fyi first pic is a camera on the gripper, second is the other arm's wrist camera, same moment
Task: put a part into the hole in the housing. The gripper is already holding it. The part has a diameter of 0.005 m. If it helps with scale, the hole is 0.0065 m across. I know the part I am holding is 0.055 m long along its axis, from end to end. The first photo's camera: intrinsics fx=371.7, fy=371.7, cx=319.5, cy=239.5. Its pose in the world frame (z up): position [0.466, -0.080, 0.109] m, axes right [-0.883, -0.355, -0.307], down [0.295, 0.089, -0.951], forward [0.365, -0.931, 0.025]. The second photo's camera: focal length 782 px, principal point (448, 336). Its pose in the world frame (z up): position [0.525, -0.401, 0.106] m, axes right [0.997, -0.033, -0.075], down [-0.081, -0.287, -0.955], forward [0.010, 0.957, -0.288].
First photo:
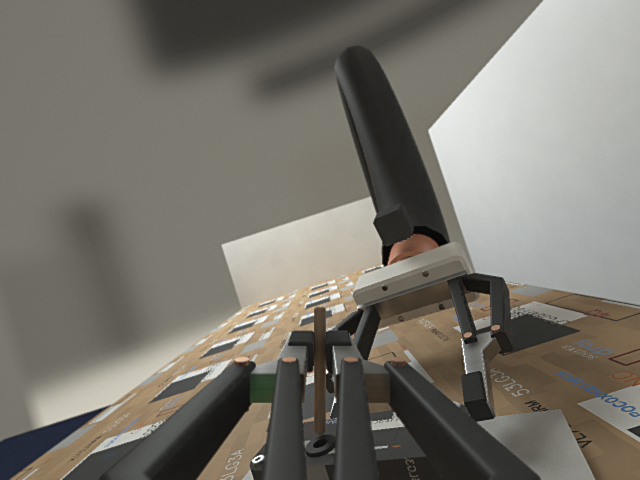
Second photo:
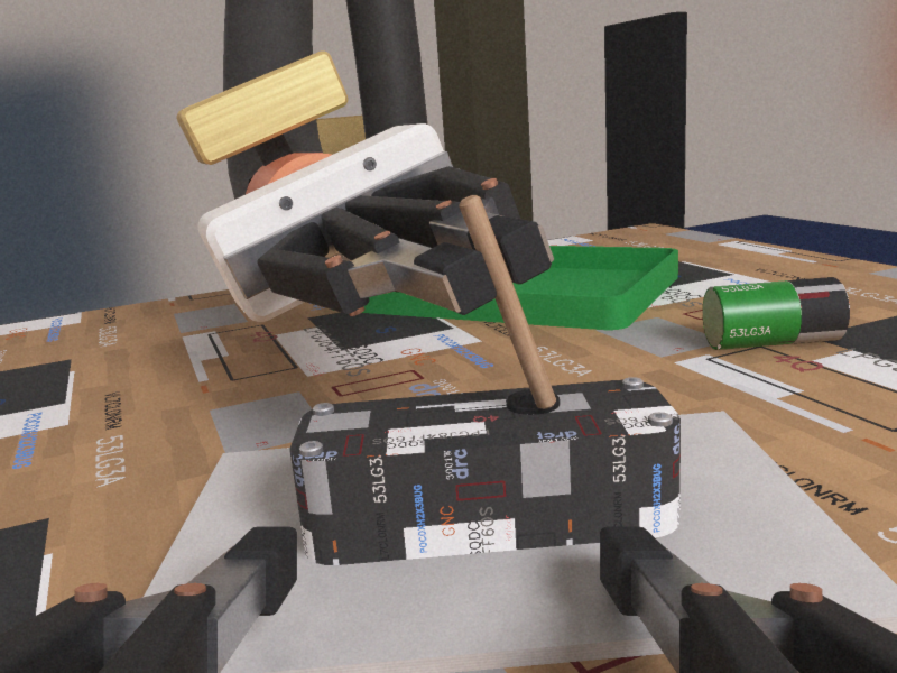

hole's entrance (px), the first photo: (320, 443)
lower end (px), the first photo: (319, 432)
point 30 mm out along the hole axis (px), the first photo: (298, 373)
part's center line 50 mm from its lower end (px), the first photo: (319, 318)
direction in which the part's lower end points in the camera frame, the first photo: [0.00, 1.00, 0.00]
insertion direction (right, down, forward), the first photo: [0.31, 0.95, -0.03]
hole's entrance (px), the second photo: (532, 398)
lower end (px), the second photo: (547, 405)
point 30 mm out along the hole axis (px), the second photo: (527, 282)
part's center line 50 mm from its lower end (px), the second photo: (475, 218)
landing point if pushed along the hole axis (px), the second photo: (547, 407)
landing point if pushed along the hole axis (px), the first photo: (320, 434)
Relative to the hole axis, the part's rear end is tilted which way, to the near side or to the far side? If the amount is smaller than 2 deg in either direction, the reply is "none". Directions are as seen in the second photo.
near side
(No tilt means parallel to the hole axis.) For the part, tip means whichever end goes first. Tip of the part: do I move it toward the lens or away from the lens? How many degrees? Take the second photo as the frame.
Toward the lens, 8°
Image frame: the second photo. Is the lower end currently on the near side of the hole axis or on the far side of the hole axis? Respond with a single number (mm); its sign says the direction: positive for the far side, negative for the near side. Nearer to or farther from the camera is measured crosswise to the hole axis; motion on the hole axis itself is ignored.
-6.6
